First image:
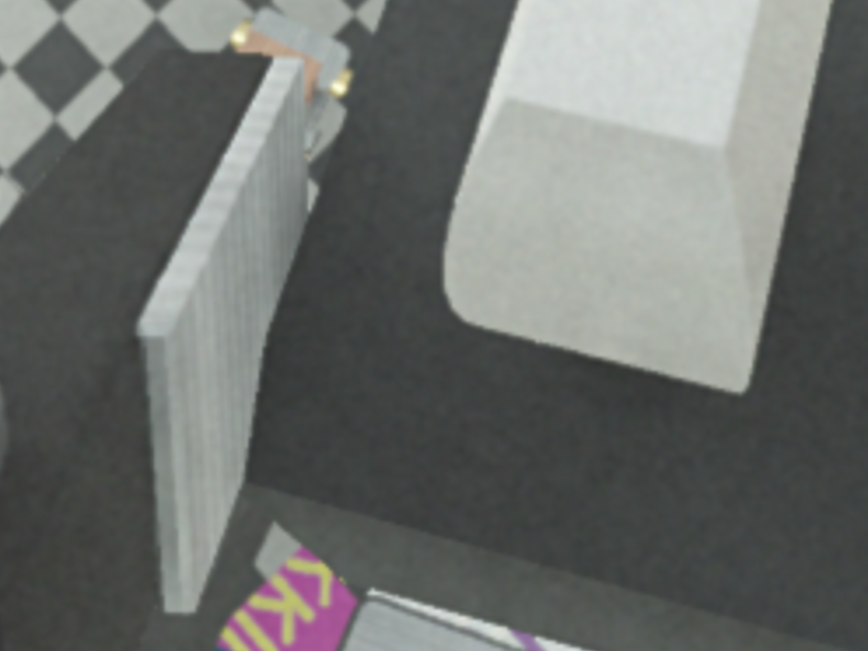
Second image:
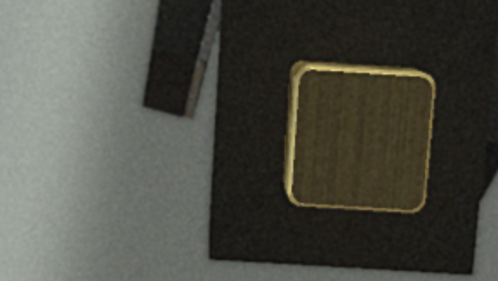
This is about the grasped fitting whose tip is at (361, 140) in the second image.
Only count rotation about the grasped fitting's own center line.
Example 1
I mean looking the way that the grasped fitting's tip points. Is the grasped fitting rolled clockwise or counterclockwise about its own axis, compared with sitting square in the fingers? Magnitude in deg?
Clockwise, 12 degrees
